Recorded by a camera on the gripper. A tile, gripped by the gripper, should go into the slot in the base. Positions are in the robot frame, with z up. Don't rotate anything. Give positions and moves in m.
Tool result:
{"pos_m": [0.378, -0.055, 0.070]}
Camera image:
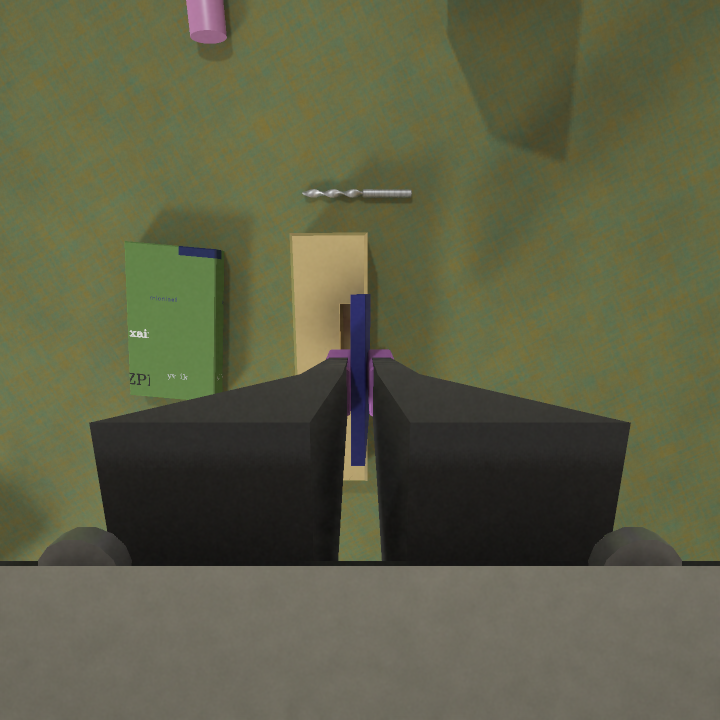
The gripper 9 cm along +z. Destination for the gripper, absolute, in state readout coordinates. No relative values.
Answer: [0.378, -0.055, 0.160]
